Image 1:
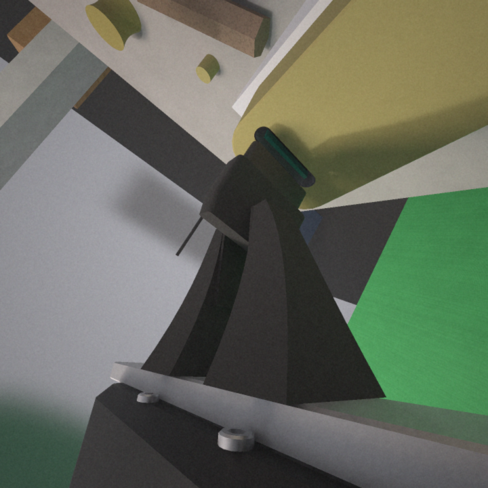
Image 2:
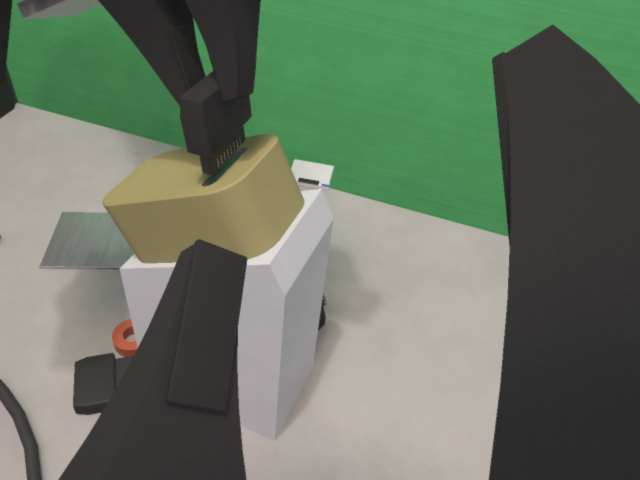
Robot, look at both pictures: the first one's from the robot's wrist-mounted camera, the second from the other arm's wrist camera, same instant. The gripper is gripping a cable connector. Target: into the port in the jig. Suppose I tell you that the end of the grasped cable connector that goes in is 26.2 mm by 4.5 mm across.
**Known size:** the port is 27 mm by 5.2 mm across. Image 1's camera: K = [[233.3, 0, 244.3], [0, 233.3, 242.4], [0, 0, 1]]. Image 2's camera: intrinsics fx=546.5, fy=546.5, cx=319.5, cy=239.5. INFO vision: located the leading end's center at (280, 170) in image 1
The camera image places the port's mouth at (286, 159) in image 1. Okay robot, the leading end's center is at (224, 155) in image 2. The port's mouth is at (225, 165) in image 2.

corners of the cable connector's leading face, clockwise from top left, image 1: (249, 143), (257, 138), (308, 193), (299, 196)
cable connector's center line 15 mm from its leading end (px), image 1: (259, 204)
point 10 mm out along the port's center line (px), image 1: (281, 178)
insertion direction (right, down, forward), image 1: [0.25, -0.79, 0.56]
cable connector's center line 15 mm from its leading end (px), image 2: (218, 118)
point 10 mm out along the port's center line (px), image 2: (213, 142)
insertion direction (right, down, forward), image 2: [0.34, 0.79, 0.50]
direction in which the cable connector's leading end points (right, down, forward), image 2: [0.02, 0.74, 0.67]
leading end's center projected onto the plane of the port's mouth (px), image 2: (229, 165)
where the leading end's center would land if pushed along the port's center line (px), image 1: (282, 162)
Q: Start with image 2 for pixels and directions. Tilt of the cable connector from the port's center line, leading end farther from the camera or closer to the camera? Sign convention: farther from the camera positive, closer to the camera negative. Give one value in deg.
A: 15
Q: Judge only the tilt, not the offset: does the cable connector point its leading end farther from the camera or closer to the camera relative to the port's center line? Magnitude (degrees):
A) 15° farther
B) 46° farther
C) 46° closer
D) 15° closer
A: A
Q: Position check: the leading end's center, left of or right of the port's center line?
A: right
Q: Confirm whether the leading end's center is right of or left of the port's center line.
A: right
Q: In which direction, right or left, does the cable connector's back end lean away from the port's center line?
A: right
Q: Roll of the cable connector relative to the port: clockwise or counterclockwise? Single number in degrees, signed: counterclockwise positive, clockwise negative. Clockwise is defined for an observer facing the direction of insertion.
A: -1
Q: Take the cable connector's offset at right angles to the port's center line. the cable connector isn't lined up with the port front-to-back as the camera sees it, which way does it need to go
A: back, away from the camera
